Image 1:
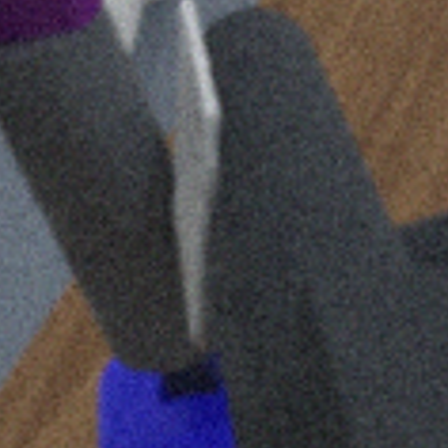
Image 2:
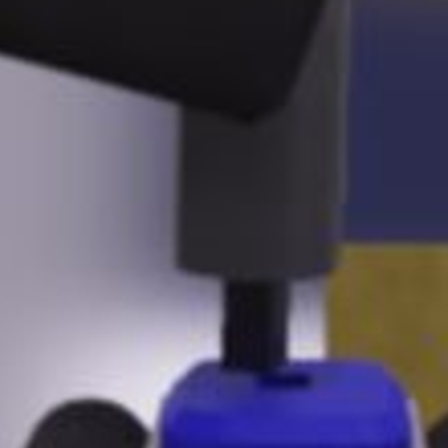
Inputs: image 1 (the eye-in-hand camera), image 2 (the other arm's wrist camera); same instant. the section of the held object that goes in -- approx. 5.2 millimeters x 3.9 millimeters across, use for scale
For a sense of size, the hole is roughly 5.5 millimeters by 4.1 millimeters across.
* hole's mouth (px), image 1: [184, 381]
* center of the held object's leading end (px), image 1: [199, 382]
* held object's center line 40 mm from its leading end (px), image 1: [49, 62]
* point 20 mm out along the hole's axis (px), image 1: [114, 238]
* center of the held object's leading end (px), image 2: [254, 366]
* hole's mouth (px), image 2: [283, 380]
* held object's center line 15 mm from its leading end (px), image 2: [260, 171]
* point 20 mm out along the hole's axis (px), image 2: [287, 121]
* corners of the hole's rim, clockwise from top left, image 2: [257, 371], [309, 372], [309, 388], [256, 387]
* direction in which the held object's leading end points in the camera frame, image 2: [-0.02, 0.95, 0.31]
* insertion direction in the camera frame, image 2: [-0.01, 0.95, 0.30]
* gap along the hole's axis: 1.5 mm
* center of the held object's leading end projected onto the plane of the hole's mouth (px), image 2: [254, 385]
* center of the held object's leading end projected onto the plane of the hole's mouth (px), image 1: [204, 391]
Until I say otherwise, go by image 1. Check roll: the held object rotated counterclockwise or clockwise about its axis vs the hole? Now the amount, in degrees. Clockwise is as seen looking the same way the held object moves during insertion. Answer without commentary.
clockwise, 17.1°
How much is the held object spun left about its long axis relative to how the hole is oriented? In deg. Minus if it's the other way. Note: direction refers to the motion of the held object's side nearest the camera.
17.1
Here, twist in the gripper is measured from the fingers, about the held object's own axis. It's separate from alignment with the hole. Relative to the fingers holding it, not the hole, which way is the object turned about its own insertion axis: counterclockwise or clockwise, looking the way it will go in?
Clockwise
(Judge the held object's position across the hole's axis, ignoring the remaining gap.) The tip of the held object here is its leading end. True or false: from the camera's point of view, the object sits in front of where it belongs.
True
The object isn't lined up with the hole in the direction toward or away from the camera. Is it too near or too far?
Too near
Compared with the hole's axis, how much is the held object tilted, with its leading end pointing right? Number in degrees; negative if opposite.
-0.7
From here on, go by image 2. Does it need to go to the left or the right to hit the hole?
right
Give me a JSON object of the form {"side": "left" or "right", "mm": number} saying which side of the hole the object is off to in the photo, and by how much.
{"side": "left", "mm": 2.2}
